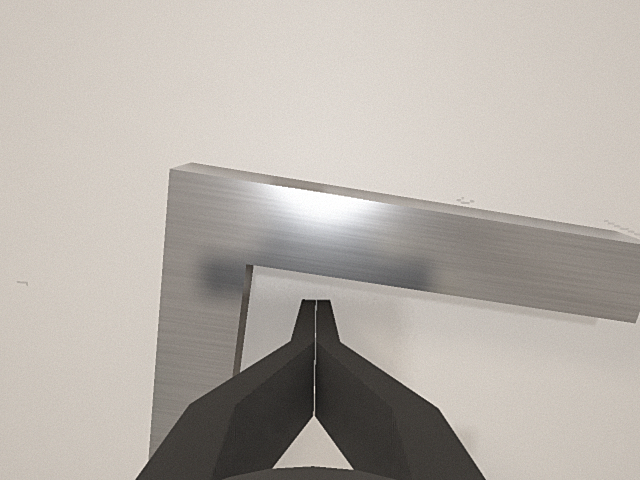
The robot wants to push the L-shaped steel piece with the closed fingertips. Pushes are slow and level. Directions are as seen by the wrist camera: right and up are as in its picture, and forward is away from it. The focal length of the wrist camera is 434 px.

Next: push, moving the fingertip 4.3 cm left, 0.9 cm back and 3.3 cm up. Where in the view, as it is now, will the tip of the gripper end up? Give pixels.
(183, 235)

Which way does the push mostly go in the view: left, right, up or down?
left

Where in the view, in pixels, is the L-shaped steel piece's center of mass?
(330, 285)

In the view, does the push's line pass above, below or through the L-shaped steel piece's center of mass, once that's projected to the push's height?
Below it

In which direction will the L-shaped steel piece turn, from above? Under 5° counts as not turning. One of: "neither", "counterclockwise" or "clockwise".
clockwise
